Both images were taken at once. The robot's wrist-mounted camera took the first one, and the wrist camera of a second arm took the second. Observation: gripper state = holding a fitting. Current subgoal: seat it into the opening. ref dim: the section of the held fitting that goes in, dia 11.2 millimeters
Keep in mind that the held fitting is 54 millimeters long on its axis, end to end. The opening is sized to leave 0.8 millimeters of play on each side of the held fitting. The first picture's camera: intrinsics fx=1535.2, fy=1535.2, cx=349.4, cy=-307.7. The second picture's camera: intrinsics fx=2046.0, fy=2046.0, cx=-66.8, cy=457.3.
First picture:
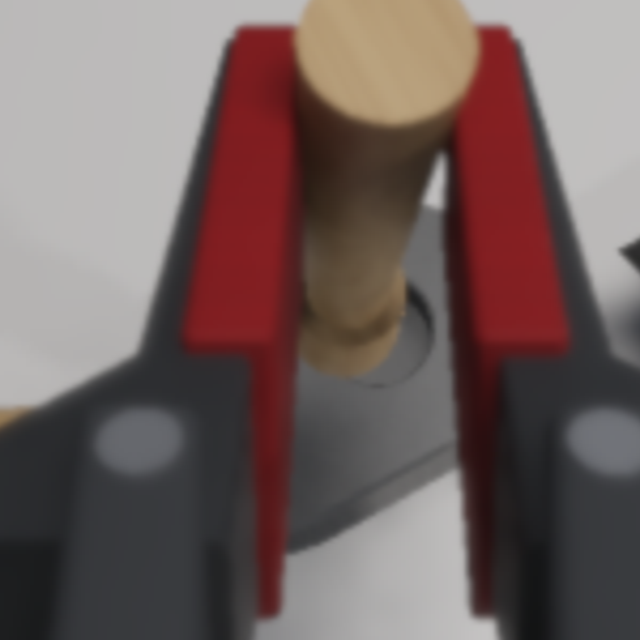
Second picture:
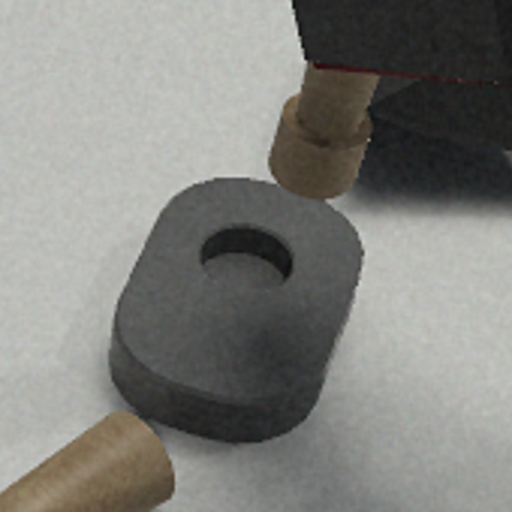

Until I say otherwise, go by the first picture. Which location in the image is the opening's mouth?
(376, 326)
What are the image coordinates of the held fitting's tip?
(342, 321)
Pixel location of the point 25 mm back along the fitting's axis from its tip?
(359, 211)
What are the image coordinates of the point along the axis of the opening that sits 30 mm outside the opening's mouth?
(374, 204)
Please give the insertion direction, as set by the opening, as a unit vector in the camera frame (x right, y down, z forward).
[0.02, 0.70, 0.71]
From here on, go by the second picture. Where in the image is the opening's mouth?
(246, 257)
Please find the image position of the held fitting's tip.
(310, 171)
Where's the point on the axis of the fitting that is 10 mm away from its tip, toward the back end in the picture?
(330, 109)
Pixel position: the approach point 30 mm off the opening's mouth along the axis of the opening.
(279, 88)
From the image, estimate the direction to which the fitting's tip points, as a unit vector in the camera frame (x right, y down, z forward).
[-0.10, 0.66, 0.74]
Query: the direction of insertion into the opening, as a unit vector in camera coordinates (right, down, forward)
[-0.02, 0.64, 0.77]
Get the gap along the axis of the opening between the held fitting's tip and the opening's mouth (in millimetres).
25
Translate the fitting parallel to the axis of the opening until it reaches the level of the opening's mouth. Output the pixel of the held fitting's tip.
(280, 307)
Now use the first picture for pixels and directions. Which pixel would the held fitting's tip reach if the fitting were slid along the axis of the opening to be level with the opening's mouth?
(347, 413)
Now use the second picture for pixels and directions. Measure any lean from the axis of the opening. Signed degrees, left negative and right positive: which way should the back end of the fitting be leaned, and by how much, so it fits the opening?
-4°
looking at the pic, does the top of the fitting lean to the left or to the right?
right
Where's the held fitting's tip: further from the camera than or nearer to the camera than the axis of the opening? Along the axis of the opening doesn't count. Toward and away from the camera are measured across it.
Nearer
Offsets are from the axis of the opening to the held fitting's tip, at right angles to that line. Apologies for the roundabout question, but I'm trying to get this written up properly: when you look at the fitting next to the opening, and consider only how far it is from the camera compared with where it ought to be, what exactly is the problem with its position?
It's too close to the camera
